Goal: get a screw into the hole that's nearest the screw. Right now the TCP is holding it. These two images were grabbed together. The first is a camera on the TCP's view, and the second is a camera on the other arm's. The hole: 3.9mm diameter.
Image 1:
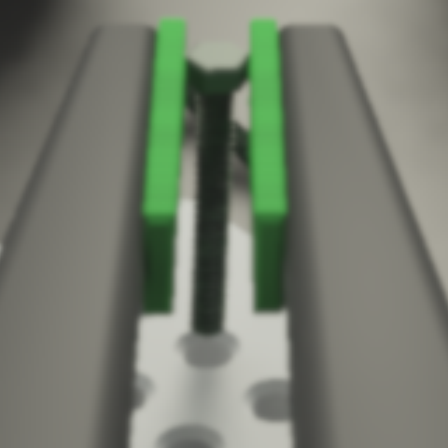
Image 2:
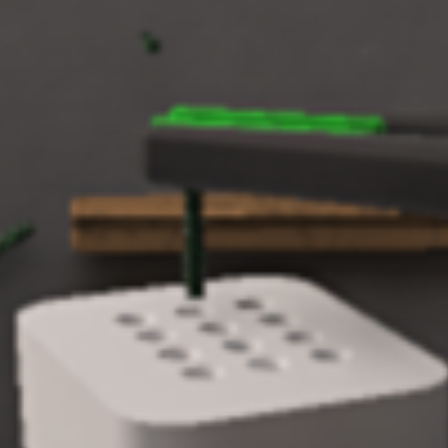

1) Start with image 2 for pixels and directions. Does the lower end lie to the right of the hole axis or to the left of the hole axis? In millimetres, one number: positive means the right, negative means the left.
0.2
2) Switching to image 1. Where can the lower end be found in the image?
[207, 327]
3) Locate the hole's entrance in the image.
[207, 347]
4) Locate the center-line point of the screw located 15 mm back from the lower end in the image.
[214, 148]
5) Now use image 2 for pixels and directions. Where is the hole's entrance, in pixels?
[194, 311]
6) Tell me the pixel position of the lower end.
[195, 297]
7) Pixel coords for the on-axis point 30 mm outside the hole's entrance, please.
[187, 83]
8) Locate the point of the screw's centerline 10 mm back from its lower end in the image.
[194, 223]
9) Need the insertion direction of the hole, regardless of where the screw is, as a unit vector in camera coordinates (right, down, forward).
[0.00, 0.93, 0.37]
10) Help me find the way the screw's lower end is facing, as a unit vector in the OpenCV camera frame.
[-0.01, 0.94, 0.35]
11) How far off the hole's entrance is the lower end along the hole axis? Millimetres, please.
1.9 mm
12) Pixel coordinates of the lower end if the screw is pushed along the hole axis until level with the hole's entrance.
[196, 311]
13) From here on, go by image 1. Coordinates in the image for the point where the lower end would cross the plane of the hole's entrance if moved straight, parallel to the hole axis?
[207, 349]
